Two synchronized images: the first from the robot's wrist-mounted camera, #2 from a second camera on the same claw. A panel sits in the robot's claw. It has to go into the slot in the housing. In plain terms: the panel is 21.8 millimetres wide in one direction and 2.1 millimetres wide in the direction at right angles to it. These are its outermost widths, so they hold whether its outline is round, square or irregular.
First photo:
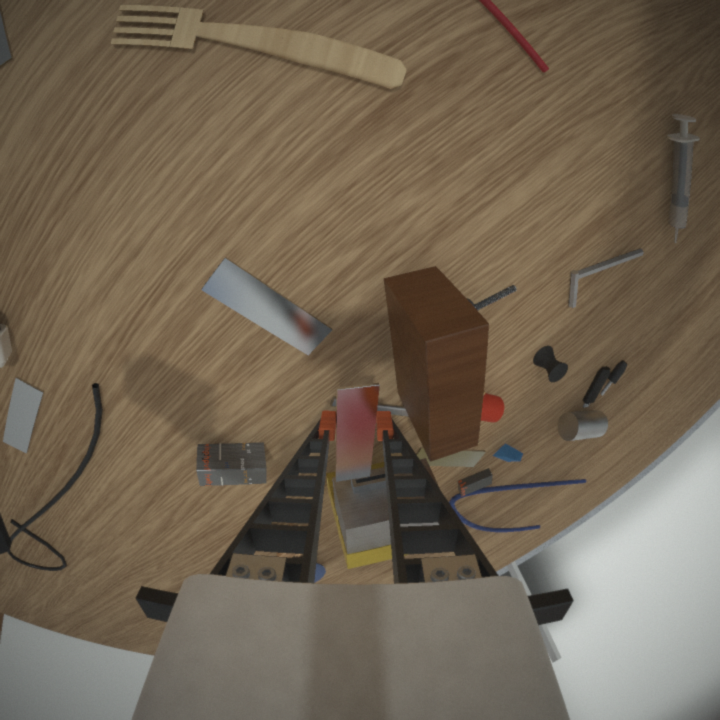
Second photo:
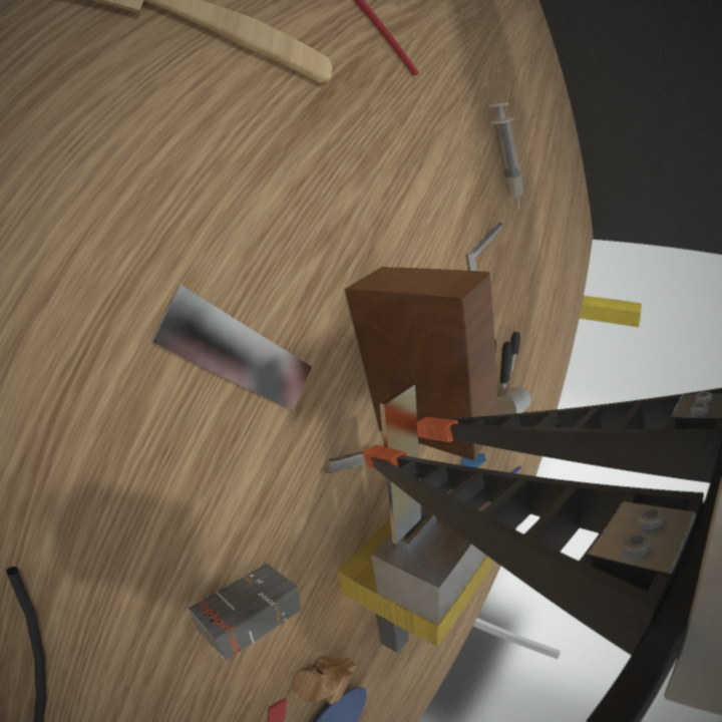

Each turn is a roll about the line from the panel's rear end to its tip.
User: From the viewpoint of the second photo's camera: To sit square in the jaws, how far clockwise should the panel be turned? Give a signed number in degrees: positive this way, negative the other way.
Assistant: 14
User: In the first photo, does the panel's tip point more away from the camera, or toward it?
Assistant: Away
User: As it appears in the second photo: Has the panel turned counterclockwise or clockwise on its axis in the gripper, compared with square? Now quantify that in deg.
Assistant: 14 degrees counterclockwise
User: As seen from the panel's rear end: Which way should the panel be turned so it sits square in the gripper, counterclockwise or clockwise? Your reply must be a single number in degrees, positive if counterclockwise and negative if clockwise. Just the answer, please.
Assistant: -14
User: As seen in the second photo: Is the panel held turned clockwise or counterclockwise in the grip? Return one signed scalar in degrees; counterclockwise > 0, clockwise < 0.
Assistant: 14
